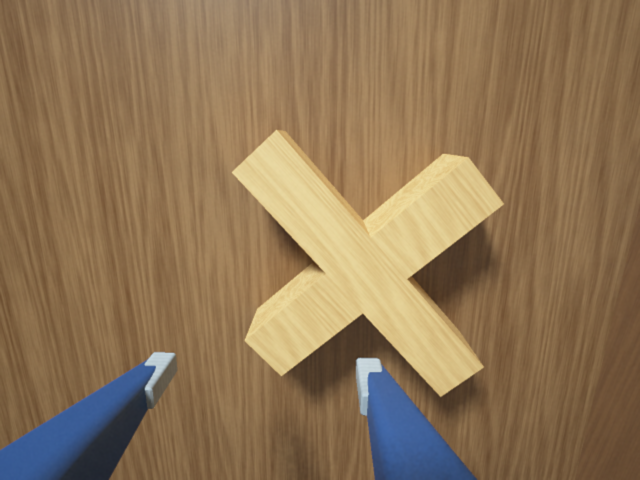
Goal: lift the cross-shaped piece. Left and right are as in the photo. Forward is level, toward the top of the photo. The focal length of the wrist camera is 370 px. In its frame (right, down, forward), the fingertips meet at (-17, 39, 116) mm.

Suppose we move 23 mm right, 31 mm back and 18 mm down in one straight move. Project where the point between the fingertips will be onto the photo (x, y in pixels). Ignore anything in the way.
(337, 407)

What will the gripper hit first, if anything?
Nothing
